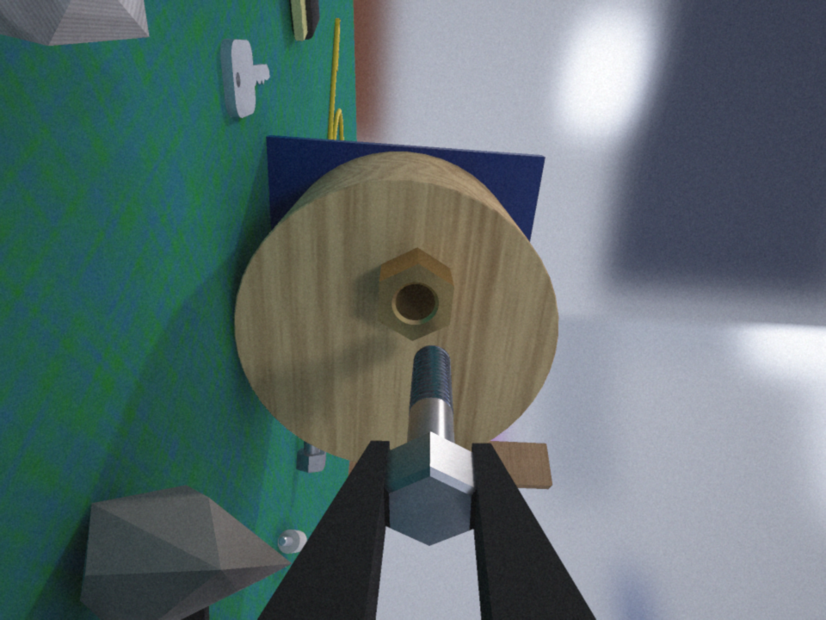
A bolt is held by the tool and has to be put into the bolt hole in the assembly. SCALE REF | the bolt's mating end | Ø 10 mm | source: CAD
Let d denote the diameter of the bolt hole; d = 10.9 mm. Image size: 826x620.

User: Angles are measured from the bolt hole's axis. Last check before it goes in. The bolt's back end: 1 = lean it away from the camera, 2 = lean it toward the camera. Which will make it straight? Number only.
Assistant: 1

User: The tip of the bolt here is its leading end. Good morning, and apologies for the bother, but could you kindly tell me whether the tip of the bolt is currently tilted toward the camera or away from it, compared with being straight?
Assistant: Away

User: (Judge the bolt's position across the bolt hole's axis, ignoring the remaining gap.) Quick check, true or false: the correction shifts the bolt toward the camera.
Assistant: True

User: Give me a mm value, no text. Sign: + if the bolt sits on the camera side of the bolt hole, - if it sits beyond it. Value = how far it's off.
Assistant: -13

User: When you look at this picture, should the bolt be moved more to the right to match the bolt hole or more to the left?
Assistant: left

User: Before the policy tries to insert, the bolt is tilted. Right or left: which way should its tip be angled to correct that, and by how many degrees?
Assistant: Left, 3 degrees

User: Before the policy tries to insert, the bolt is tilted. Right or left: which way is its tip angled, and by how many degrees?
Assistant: Right, 3 degrees

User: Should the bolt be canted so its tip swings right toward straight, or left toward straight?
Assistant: Left
